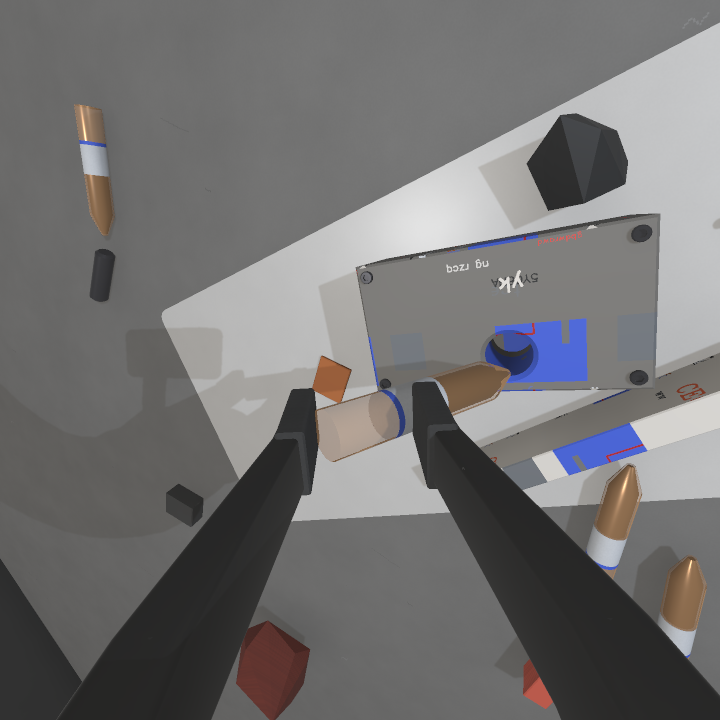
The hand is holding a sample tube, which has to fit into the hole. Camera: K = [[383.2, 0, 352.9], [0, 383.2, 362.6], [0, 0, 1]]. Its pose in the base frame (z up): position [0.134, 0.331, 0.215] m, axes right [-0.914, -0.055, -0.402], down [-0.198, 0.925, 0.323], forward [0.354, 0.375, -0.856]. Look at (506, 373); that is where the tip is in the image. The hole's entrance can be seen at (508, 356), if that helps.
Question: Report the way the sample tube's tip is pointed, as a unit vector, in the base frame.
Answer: [-0.53, -0.03, -0.85]

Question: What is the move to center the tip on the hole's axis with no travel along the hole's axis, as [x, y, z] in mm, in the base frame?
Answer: [0.5, -2.9, 0.0]

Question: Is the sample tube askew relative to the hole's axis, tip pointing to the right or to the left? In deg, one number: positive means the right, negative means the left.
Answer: +32.2

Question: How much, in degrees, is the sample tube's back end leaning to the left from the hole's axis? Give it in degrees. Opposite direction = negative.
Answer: +32.2

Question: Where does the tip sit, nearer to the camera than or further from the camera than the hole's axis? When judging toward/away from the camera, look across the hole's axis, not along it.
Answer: Further

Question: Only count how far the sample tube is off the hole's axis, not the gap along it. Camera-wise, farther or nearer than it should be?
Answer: Farther

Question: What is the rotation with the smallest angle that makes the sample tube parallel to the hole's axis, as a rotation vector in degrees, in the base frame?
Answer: [2, -32, 0]
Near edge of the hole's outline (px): (512, 334)
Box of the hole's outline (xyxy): [484, 334, 533, 377]
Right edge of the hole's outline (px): (533, 359)
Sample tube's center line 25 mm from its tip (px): (464, 387)
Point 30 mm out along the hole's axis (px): (503, 381)
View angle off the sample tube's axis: 37.9 degrees
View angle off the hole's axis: 18.2 degrees
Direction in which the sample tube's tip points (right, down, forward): [0.83, -0.20, 0.52]
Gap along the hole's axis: 13.7 mm
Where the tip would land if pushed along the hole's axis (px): (508, 362)
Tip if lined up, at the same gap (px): (506, 366)
